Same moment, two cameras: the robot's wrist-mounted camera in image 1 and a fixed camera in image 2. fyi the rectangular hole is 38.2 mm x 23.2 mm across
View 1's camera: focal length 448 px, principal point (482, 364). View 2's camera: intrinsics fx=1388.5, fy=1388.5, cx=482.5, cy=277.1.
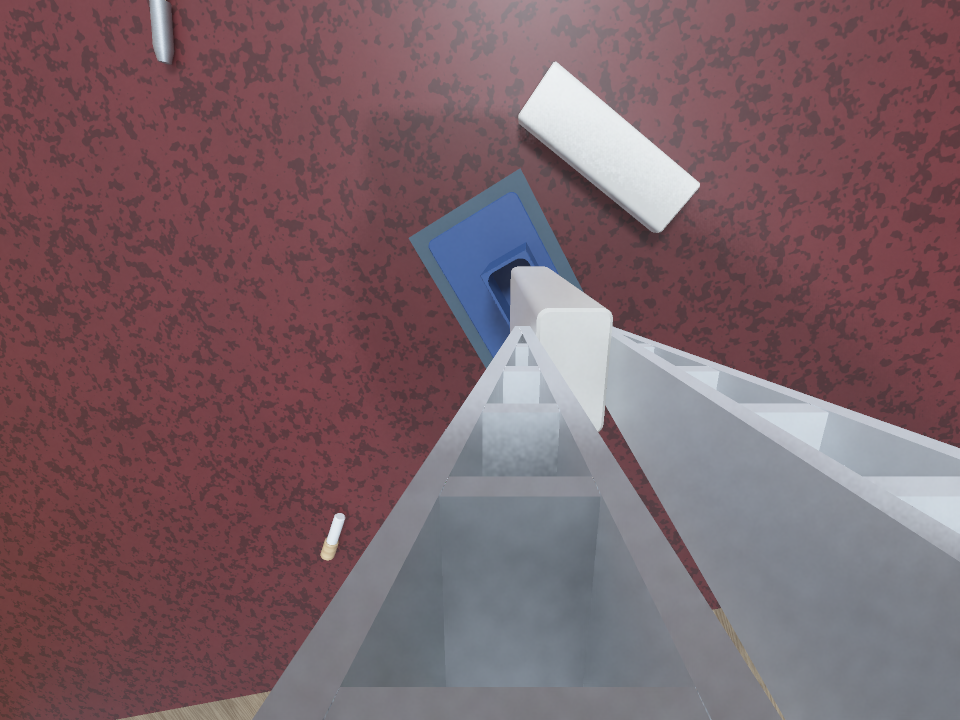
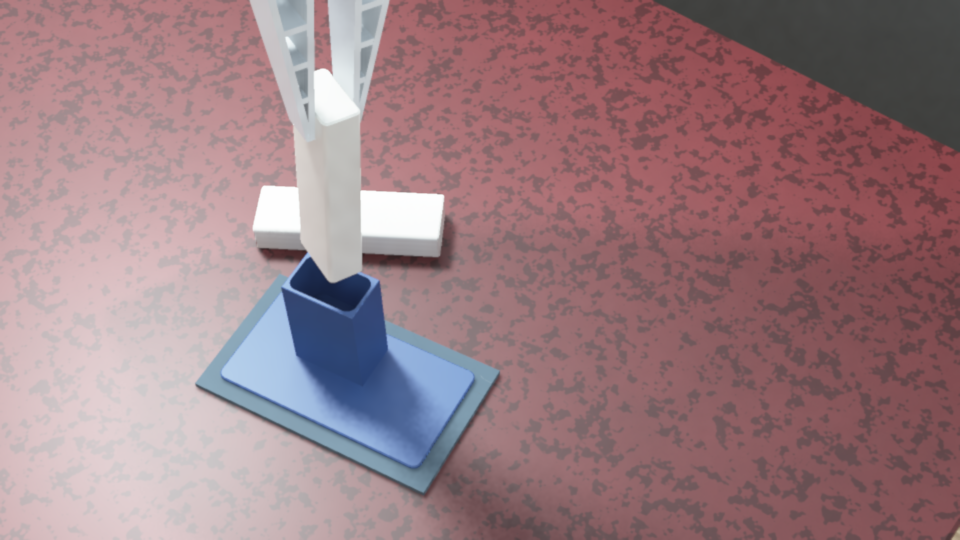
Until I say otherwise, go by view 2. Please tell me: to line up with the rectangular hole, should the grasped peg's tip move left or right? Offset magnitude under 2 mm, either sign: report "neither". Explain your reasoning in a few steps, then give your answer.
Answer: Leading end at (331, 255), rectangular hole at (330, 283)
Gap along the axis ≈ 18.4 mm
Pushed straight in, it lands at (335, 278)
Its miss has a component of 5.6 px right
Scale that way ≈ 2.01 px/mm
Offset = 5.6 / 2.01 = 2.8 mm
=> left

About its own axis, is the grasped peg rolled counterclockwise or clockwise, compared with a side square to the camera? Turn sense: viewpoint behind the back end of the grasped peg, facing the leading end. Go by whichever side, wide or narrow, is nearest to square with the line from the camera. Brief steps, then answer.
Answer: Across its leading end, its midline runs from (316, 261) to (346, 249)
Square to the camera, that would run from (314, 256) to (348, 254)
So it's rolled about 26° counterclockwise
=> counterclockwise

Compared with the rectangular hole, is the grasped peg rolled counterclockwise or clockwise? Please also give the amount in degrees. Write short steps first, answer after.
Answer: Across its leading end, its midline runs from (316, 261) to (346, 249)
Matched to the rectangular hole, that would run from (322, 266) to (340, 244)
So it's rolled about 30° clockwise
=> clockwise, 30°

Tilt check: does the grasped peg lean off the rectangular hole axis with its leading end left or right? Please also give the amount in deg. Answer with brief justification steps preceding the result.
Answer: Leading end at (331, 255)
50 mm back along its center line: (328, 184)
If it were straight, that would be at (320, 189)
The difference has a component of 8.8 px right
At about 2.17 px/mm, that's 8.8 / 2.17 = 4.1 mm
Its back end leans asin(4.1 / 50) = 5° that way, so its leading end points left
=> left, 5°

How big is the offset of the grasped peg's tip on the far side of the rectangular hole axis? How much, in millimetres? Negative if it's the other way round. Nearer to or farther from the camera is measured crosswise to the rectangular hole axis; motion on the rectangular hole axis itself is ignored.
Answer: 2.8

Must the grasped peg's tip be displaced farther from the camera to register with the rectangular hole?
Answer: no

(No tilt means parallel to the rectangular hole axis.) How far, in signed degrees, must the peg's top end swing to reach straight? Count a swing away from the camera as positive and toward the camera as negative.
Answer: -3°

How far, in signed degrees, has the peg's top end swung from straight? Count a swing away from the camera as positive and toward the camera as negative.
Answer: +3°
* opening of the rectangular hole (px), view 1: (522, 298)
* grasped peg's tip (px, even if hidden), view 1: (529, 302)
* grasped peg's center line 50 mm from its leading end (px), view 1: (543, 326)
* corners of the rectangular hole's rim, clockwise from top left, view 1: (484, 277), (524, 254), (559, 320), (520, 340)
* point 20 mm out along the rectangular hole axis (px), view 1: (521, 306)
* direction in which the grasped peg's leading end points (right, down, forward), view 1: [0.00, -0.30, 0.95]
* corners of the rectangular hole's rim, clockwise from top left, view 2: (310, 253), (375, 281), (350, 314), (285, 285)
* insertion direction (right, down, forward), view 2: [0.01, 0.60, 0.80]
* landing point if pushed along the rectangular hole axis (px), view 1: (529, 295)
